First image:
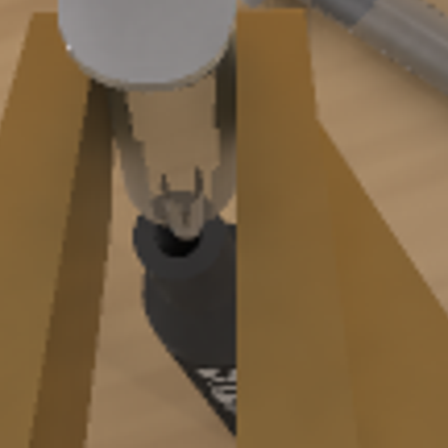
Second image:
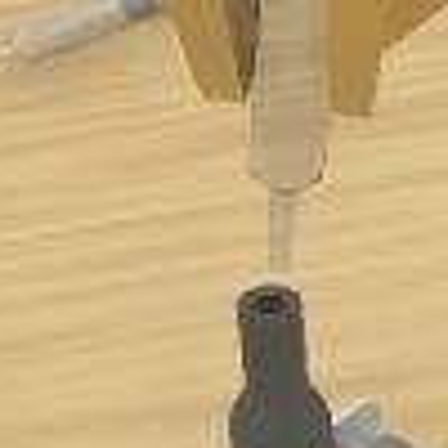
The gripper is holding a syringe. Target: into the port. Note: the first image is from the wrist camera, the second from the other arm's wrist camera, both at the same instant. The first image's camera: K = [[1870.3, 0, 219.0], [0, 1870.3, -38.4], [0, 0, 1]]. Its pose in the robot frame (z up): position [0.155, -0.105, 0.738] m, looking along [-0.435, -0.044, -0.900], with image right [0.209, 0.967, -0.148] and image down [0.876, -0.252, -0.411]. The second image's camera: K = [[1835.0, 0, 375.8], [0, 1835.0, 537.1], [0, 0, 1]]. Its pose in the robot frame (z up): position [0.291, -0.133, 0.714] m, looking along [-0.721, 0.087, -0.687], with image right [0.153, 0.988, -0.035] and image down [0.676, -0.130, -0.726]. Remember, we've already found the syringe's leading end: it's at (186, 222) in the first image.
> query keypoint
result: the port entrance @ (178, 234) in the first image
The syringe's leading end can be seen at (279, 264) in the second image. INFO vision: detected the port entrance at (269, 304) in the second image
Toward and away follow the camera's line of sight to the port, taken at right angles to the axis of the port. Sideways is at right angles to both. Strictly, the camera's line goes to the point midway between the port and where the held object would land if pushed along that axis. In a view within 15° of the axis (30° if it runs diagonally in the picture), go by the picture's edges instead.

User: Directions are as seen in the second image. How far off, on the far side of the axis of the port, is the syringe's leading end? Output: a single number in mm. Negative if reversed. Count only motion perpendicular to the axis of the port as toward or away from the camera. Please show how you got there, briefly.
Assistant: The second image: lower end at (279, 264), port at (269, 304)
The first image: lower end at (186, 222), port at (178, 234)
Let g be the gap along the axis, d the offset away from the second image's camera, and s the offset to the right in the second image
s ≈ 1.7 mm
In the second image it looks 4.7 mm out along the axis: 0.81 g + 0.59 d = 4.7
In the first image it looks 0.5 mm out along the axis: 0.32 g + 0.88 d - 0.35 s = 0.5
Solving: g = 6.7 mm, d = -1.2 mm
=> -1.2
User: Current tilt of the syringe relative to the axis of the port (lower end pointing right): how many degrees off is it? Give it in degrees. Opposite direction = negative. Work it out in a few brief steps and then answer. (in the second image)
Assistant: Lower end at (279, 264)
30 mm back along its center line: (295, 44)
If it were straight, that would be at (260, 41)
The difference has a component of 35.1 px right
At about 8.97 px/mm, that's 35.1 / 8.97 = 3.9 mm
Its rear end leans asin(3.9 / 30) = 7° that way, so its lower end points left
=> -7
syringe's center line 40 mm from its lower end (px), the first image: (167, 51)
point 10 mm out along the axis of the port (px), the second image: (263, 237)
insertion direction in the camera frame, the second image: [0.04, 0.73, 0.69]
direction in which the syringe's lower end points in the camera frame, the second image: [-0.10, 0.71, 0.69]
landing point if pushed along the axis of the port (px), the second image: (283, 309)
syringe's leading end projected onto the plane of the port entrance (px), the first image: (198, 244)
